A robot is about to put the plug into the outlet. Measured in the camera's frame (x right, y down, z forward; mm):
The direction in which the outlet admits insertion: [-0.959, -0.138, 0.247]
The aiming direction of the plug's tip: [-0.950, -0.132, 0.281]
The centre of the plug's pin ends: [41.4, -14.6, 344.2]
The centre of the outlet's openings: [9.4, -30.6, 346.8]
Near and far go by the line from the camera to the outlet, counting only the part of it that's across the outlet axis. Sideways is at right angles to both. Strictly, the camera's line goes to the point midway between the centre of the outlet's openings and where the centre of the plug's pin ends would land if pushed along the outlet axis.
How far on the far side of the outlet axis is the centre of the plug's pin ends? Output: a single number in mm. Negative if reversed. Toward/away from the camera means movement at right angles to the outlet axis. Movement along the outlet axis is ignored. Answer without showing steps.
+5

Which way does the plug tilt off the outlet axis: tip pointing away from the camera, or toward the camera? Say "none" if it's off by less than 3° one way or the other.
none

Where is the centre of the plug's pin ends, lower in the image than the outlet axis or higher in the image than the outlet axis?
Lower

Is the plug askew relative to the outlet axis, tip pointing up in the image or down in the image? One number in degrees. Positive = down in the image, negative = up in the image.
0
